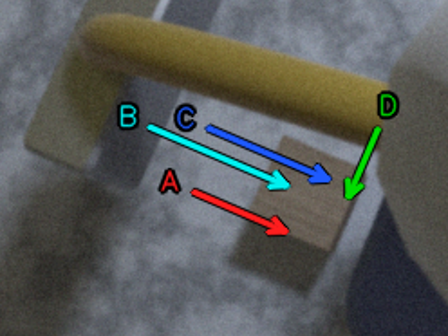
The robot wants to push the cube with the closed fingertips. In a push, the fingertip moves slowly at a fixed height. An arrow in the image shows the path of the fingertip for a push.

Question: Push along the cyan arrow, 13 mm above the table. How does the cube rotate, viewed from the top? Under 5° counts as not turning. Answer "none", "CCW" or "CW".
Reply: none
